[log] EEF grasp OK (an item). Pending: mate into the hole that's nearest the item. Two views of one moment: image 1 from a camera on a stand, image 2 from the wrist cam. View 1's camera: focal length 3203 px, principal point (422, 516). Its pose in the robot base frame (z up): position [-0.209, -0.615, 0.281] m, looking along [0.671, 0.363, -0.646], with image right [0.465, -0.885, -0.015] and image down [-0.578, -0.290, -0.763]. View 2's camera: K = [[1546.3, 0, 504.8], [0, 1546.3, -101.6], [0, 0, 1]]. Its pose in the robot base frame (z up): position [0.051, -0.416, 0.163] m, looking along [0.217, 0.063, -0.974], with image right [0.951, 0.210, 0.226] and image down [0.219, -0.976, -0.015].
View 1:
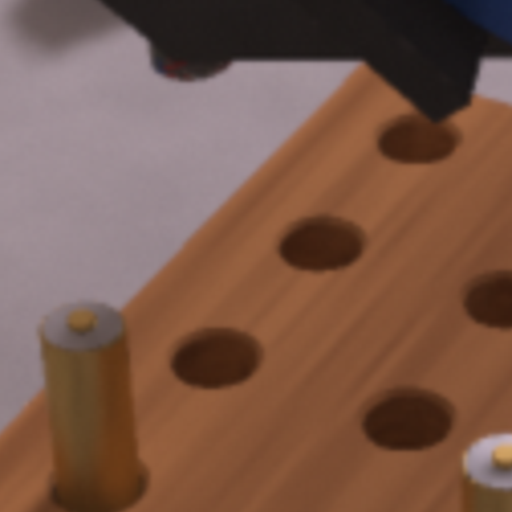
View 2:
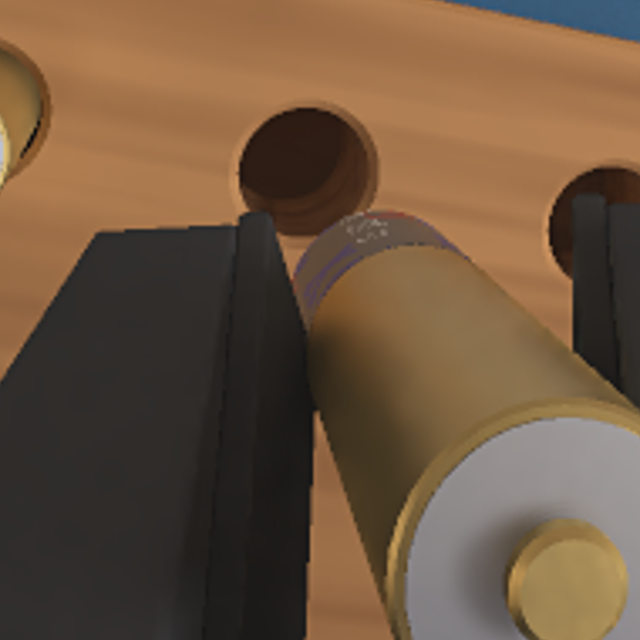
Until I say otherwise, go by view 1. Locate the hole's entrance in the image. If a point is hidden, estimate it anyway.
(214, 357)

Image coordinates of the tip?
(193, 59)

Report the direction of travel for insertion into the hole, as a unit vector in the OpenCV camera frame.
[0.01, 0.76, 0.65]

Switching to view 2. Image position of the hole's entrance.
(305, 174)

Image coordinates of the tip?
(378, 300)

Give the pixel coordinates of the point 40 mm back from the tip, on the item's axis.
(531, 532)

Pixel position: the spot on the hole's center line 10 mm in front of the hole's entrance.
(317, 194)

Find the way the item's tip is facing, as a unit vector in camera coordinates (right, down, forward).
[-0.21, 0.06, 0.98]

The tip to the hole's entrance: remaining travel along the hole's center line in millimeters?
45 mm

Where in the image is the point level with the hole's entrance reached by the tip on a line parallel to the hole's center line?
(302, 176)

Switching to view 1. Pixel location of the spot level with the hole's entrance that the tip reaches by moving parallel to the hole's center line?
(215, 359)
